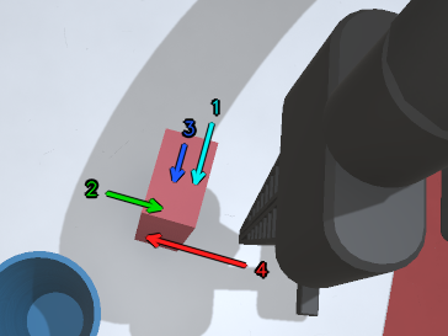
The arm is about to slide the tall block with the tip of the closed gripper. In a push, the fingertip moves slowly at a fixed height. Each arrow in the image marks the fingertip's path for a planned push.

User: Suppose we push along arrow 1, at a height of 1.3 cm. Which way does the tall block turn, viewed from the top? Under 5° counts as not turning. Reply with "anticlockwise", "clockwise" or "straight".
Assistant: clockwise
